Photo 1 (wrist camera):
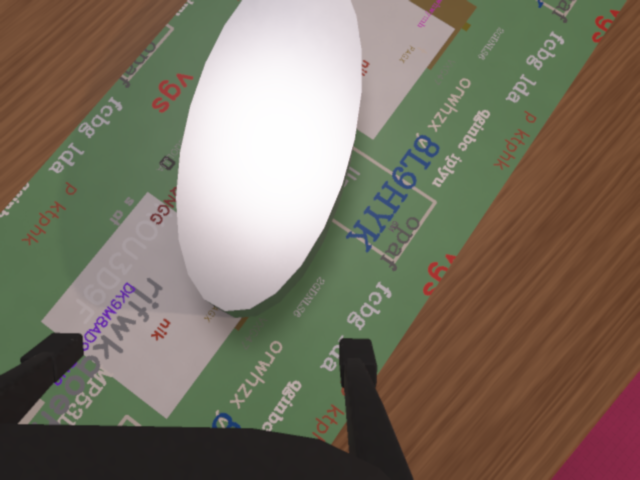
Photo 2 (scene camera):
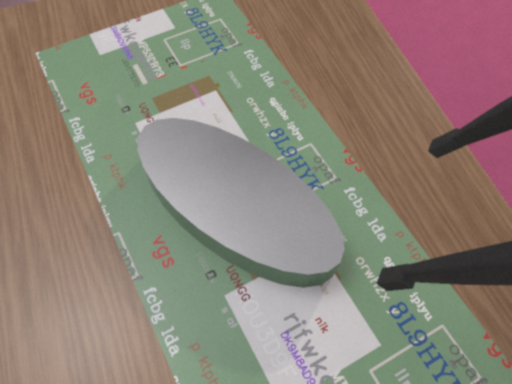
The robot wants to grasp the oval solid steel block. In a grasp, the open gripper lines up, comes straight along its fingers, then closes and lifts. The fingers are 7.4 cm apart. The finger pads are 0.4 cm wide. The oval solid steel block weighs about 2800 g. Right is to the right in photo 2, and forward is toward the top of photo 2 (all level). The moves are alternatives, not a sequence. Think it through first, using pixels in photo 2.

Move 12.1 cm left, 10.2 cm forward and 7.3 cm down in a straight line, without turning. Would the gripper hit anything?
Path of the gripper's tip: (411, 209) to (200, 130)
Height above the table: 11.4 cm to 4.2 cm
Nothing is in the way.
Answer: No

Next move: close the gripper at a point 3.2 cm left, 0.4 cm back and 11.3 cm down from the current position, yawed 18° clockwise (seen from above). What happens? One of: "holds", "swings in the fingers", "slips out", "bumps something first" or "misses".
Open fingertips: (285, 317) and (351, 248)
Their height above the table: 0.1 cm
Way in: a finger hits the table at (355, 250).
Answer: bumps something first

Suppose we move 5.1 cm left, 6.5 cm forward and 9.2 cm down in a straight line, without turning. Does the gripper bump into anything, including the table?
Path of the gripper's tip: (411, 209) to (292, 184)
Height above the table: 11.4 cm to 2.2 cm
After 11.1 cm, a finger hits the oval solid steel block at (278, 239).
Answer: Yes.
